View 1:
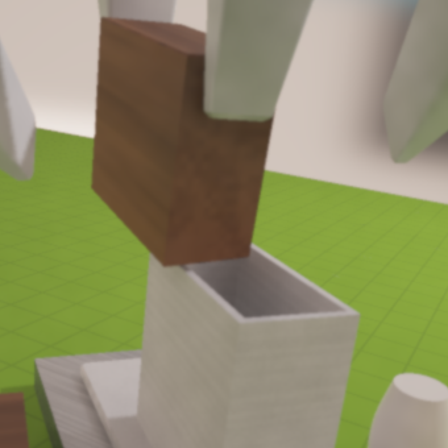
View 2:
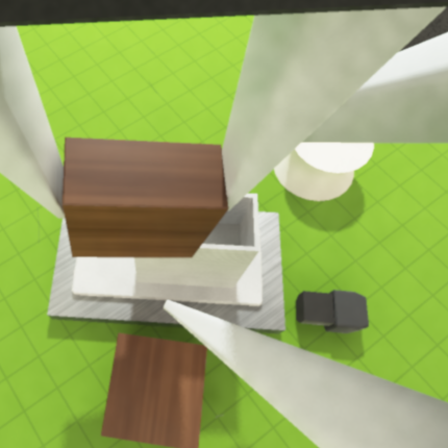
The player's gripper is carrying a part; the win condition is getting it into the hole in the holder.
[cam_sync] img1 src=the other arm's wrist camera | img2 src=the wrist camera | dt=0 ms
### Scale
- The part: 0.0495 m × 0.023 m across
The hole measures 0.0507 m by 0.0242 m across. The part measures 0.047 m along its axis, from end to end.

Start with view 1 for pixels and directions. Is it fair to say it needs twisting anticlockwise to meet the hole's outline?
No
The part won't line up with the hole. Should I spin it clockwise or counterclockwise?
Spin it 6° clockwise.
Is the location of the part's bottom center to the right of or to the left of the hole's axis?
left
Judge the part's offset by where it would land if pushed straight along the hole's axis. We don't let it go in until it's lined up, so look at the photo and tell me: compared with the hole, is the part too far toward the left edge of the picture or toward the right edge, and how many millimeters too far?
Toward the left edge, 21.0 mm
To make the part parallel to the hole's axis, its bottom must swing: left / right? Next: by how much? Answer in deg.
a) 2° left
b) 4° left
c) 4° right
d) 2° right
d
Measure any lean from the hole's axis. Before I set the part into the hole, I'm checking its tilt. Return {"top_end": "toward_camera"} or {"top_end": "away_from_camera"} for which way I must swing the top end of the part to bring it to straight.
{"top_end": "away_from_camera"}
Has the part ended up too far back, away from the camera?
Yes
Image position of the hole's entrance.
[243, 272]
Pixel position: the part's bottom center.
[163, 221]
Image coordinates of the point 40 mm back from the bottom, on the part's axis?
[180, 65]
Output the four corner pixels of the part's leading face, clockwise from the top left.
[93, 190], [163, 186], [246, 257], [164, 267]
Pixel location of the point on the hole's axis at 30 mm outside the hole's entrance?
[259, 144]
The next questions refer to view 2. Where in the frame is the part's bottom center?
[132, 232]
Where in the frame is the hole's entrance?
[196, 218]
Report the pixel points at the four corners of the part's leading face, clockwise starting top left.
[74, 207], [186, 209], [190, 257], [73, 256]
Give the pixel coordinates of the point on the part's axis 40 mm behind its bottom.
[144, 183]
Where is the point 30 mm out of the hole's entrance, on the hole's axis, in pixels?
[205, 179]
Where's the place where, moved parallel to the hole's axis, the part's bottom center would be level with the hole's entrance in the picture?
[133, 237]
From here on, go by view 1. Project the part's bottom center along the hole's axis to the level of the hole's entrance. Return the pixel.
[162, 239]
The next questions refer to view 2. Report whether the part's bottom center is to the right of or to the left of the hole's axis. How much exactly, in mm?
left, 27.0 mm
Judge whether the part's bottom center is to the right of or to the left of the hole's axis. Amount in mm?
left, 27.0 mm
